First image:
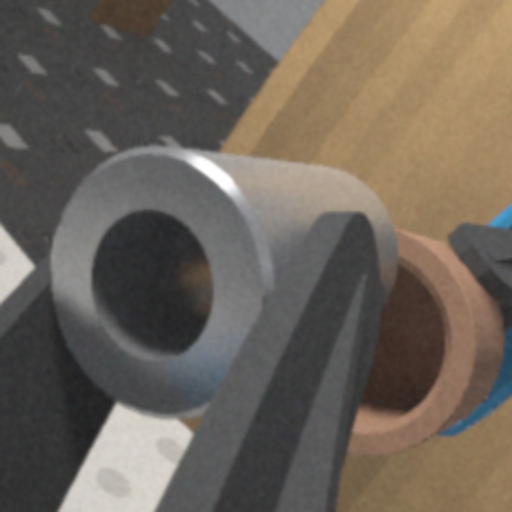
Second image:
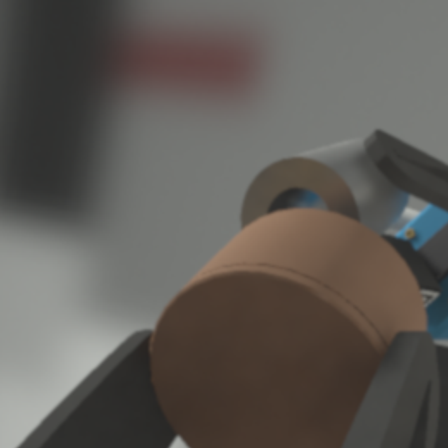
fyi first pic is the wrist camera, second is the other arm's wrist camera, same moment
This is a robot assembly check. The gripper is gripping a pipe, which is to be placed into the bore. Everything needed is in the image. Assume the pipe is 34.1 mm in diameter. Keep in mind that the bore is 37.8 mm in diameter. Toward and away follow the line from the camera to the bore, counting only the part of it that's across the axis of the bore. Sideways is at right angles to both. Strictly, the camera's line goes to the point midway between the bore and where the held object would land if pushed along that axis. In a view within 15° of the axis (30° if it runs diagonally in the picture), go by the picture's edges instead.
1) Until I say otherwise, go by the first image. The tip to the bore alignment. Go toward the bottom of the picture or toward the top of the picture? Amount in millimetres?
Down, 17.7 mm
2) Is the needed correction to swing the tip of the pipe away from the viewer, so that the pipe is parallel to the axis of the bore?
No
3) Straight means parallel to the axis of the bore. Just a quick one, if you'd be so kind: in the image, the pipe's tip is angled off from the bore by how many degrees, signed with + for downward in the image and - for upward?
-7°
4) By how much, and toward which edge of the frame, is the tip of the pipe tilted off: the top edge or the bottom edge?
7° toward the top edge
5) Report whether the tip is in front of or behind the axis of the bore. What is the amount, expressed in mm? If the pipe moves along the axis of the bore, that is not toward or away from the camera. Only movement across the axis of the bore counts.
Behind, 0.5 mm
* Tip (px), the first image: [315, 254]
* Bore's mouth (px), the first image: [362, 340]
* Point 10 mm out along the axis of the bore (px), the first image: [346, 342]
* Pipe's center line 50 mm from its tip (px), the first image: [196, 276]
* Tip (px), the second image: [298, 223]
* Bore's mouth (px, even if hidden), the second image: [315, 317]
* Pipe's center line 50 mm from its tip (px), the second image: [353, 192]
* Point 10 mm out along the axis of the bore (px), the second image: [327, 297]
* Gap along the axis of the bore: 25.6 mm
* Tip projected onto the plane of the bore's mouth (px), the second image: [261, 263]
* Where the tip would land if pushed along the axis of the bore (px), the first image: [361, 261]
